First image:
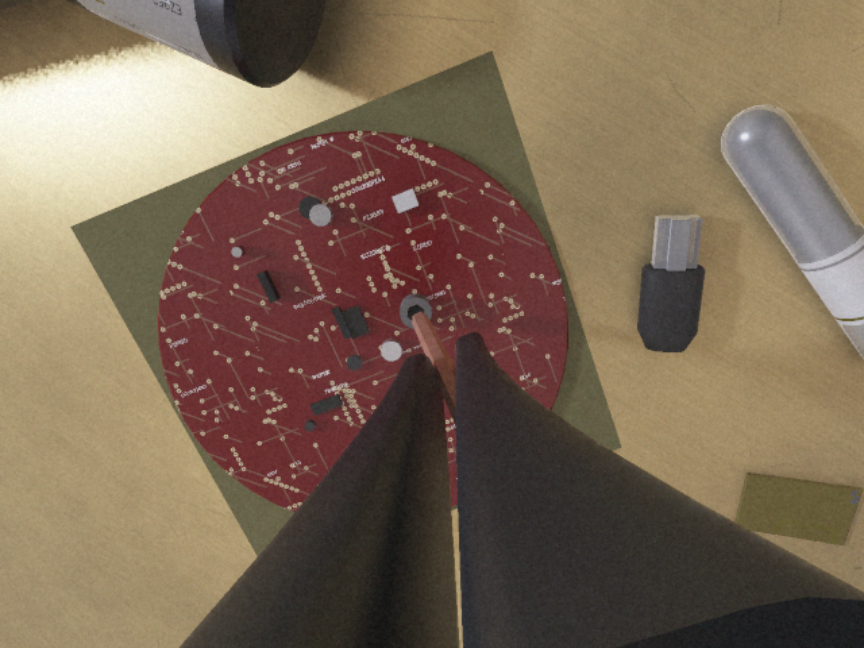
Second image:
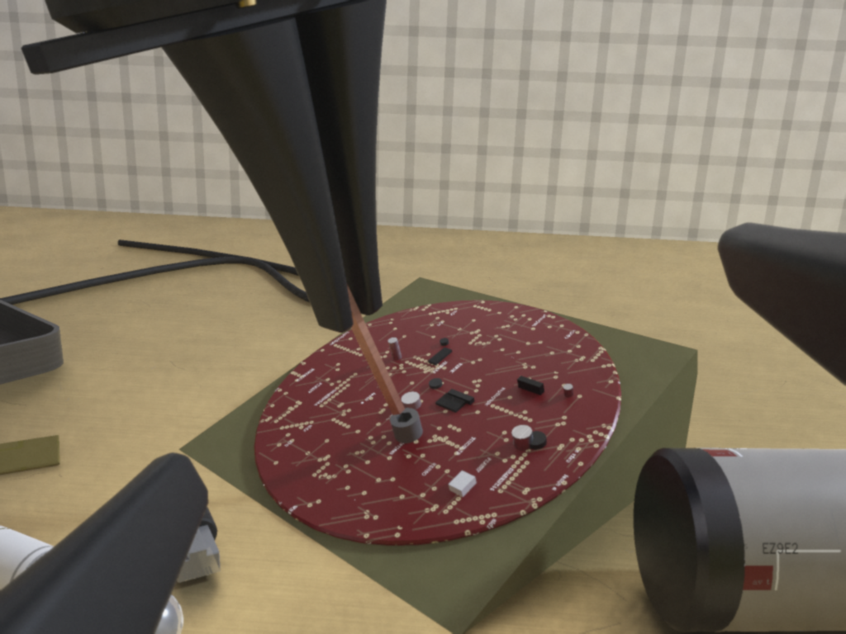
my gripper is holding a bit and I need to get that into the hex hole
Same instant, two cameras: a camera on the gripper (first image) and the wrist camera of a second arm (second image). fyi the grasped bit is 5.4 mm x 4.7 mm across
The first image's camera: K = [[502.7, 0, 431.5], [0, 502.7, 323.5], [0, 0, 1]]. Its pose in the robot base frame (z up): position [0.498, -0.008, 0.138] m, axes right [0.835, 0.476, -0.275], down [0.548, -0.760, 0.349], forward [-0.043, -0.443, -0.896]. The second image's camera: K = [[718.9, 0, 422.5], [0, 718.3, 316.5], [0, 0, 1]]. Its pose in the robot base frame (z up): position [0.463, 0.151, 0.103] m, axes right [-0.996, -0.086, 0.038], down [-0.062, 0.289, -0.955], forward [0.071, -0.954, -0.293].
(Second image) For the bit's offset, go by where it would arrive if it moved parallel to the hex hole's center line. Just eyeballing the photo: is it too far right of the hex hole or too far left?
It's too far left.
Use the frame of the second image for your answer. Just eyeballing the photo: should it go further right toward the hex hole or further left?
It should go further right.
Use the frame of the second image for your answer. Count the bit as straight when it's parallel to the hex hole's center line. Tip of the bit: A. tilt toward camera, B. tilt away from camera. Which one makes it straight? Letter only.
B
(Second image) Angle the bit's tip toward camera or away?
away
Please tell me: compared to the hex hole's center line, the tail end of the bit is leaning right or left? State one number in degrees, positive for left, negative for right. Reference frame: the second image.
8
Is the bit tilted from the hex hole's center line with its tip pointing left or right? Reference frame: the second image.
Right
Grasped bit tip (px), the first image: (419, 319)
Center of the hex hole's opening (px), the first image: (415, 313)
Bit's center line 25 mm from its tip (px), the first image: (433, 346)
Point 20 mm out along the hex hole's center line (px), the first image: (416, 329)
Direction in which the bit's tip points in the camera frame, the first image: [-0.17, -0.30, 0.94]
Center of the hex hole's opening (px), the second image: (404, 417)
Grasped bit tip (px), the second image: (398, 410)
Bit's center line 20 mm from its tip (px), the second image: (377, 366)
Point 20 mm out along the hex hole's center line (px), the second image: (391, 371)
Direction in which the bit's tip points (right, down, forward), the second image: [0.33, 0.81, 0.49]
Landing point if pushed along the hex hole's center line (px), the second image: (399, 416)
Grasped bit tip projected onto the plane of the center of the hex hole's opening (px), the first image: (419, 317)
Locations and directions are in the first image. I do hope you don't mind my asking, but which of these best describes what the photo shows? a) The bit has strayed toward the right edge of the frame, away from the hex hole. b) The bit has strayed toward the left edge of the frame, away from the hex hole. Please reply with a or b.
a
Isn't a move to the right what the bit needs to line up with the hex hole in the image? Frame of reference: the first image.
No
